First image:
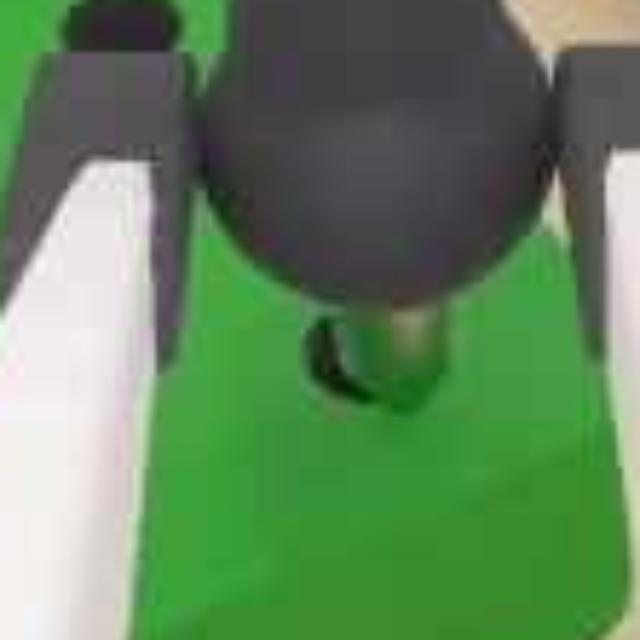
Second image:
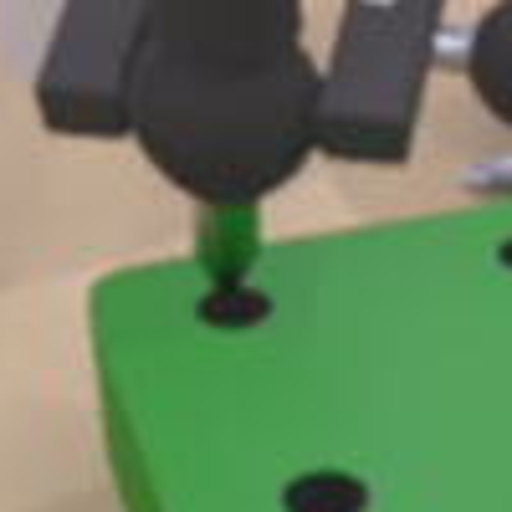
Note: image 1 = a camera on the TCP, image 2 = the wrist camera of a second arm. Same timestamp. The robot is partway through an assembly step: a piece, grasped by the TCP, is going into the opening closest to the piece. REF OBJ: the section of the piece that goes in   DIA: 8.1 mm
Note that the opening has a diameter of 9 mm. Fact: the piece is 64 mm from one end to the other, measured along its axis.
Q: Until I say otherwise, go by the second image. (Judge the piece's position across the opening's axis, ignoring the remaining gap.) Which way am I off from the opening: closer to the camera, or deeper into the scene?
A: Deeper into the scene.
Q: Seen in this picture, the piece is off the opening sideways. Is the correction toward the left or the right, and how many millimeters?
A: Toward the right, 1 mm
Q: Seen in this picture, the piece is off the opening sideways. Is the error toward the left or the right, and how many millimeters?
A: Toward the left, 1 mm
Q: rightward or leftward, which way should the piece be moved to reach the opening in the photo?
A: rightward
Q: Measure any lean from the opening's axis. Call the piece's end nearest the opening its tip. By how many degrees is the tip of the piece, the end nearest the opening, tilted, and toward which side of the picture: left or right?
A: 4° to the left
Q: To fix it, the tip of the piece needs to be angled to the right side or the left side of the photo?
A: It needs to be angled to the right side.
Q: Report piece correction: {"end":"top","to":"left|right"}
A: {"end":"top","to":"left"}
